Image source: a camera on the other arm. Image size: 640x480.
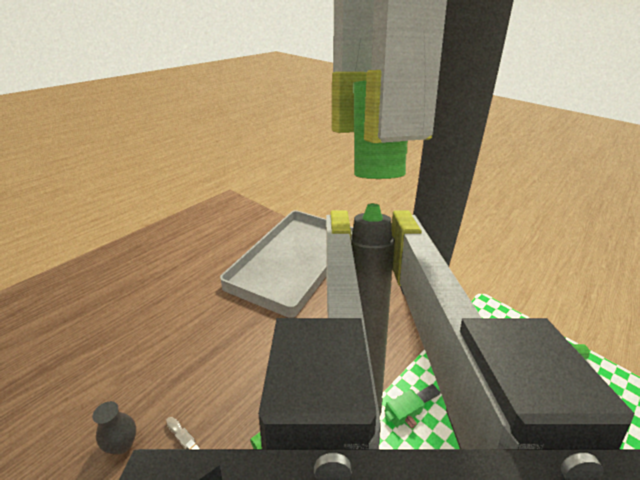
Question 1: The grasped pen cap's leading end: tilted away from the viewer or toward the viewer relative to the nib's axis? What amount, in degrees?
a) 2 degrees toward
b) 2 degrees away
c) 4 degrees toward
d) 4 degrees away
c
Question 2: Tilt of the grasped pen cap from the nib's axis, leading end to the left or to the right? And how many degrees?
2 degrees right
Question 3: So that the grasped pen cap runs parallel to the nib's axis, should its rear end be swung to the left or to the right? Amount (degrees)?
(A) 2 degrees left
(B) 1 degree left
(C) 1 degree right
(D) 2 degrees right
D
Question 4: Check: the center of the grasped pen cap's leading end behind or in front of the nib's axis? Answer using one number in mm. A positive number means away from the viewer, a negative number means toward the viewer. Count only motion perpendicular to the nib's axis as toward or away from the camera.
4
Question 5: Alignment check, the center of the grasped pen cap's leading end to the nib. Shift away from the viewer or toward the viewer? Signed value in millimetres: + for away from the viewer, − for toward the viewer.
-4
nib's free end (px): [373, 204]
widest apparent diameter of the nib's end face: 13 px
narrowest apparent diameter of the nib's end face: 4 px
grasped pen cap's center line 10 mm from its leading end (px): [380, 146]
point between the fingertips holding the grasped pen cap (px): [377, 134]
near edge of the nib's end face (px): [373, 206]
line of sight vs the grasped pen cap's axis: 81 degrees
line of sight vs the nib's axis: 73 degrees
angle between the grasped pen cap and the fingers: 4 degrees
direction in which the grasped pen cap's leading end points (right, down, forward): [0.03, 0.95, 0.32]
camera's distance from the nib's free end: 14.0 cm
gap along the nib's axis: 10 mm
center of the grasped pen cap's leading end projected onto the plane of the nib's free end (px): [378, 201]
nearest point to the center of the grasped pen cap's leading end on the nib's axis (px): [374, 177]
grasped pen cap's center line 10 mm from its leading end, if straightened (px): [381, 147]
